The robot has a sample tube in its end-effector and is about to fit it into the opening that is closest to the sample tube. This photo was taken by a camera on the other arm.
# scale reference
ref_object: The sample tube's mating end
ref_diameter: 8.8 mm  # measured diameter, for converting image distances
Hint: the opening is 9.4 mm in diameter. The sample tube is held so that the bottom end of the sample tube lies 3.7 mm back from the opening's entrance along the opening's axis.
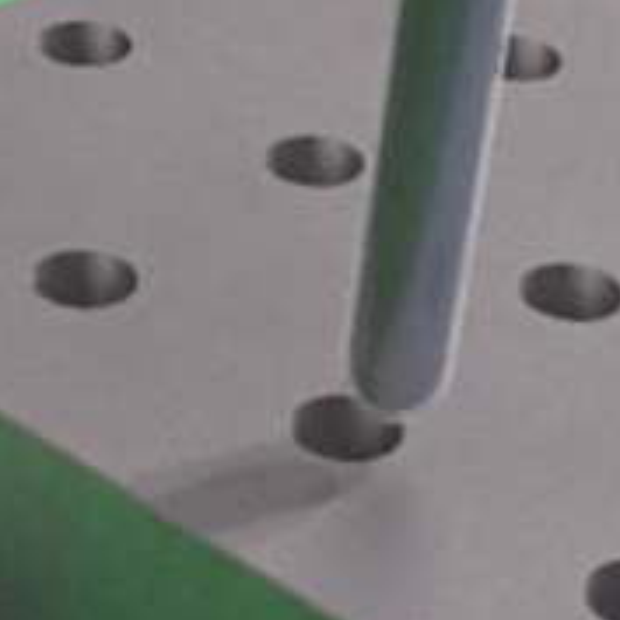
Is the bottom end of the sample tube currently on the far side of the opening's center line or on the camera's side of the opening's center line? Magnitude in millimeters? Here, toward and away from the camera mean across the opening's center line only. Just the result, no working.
camera's side, 2.3 mm
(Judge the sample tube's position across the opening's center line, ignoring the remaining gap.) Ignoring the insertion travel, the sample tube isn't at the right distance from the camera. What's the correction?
Move it farther from the camera.
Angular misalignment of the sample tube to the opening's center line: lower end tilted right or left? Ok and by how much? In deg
left, 2 degrees
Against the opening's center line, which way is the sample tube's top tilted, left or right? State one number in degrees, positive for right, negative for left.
+2
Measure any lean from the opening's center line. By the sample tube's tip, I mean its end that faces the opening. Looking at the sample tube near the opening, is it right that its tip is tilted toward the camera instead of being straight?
No
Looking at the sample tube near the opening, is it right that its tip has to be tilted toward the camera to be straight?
Yes
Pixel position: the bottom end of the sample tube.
(388, 410)
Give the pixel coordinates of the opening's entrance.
(346, 427)
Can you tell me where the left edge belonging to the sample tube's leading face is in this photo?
(363, 406)
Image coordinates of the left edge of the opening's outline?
(288, 422)
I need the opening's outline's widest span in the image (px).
117 px
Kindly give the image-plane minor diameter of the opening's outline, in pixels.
67 px
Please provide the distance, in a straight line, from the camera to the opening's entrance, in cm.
25.8 cm
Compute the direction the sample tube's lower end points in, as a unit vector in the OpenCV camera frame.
[-0.11, 0.84, 0.53]
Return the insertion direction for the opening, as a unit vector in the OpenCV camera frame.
[-0.07, 0.87, 0.49]
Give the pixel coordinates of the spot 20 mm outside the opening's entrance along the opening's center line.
(366, 215)
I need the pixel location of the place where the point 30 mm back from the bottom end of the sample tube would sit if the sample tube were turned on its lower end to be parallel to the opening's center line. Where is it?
(422, 78)
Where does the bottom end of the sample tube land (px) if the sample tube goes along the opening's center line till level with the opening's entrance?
(385, 448)
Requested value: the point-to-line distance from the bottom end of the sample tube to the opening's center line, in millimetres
3.9 mm
